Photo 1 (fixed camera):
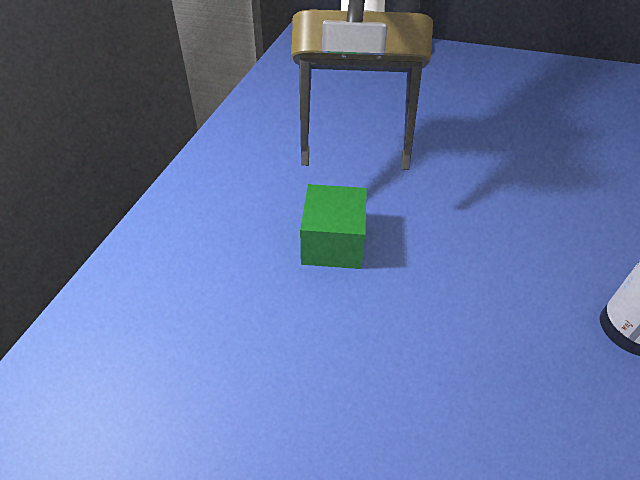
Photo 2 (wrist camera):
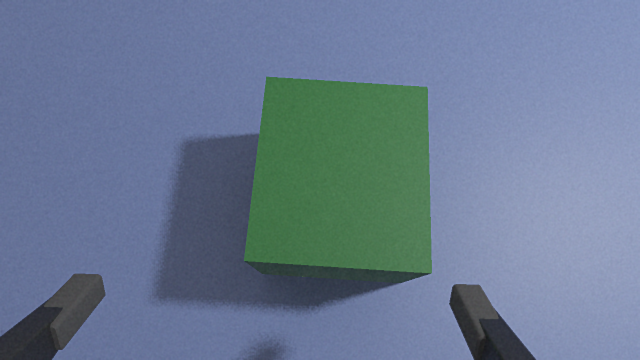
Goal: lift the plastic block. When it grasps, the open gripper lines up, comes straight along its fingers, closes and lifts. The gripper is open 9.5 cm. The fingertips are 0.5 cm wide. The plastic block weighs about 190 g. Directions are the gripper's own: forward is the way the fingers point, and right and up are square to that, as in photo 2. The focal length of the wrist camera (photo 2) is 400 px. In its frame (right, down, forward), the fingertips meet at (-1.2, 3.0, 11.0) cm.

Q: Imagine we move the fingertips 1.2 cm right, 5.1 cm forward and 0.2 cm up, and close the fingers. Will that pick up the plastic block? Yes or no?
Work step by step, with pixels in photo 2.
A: Open fingertips: (199, 202) and (442, 209)
Their height above the table: 3.0 cm
Way in: clear.
The fingers overlap it by 2.7 cm from their tips.
Width at the pads: 6.2 cm
Once gripped, the pads press on it head-on.
Weight: about 190 g
Center of mass: (338, 187)
The pads can hold that.
Answer: Yes
